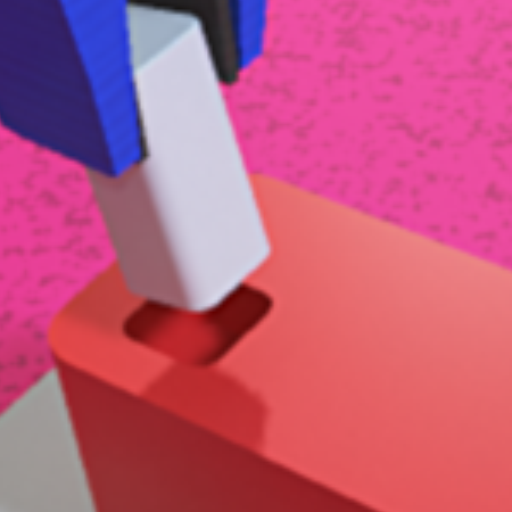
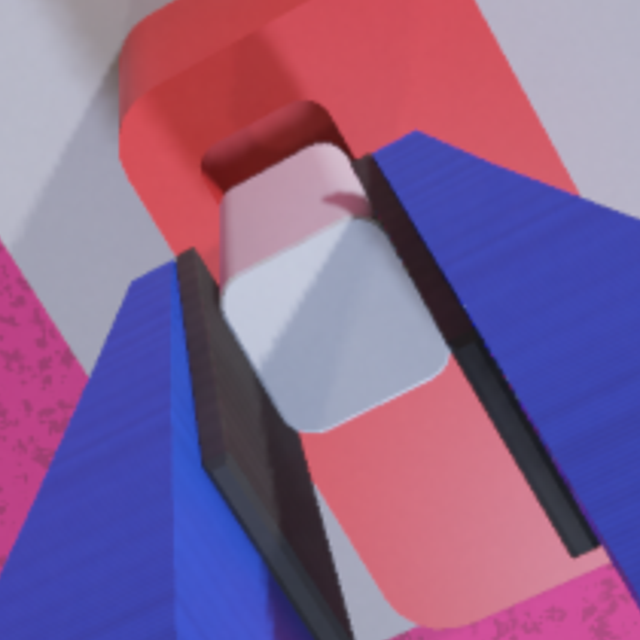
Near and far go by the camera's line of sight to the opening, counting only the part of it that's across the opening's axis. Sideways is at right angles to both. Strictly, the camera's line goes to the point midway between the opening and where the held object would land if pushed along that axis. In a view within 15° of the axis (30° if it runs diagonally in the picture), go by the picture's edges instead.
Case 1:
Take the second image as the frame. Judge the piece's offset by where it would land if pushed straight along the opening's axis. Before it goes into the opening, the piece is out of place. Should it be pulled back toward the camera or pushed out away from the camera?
Pulled back
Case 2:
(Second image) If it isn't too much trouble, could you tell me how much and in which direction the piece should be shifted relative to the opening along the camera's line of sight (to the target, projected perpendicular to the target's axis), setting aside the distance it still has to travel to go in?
2.1 mm toward the camera
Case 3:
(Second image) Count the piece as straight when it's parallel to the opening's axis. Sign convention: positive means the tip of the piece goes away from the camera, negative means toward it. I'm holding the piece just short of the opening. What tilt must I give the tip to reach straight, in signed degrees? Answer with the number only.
-9
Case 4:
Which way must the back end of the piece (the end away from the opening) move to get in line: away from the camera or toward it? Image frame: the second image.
Away from the camera
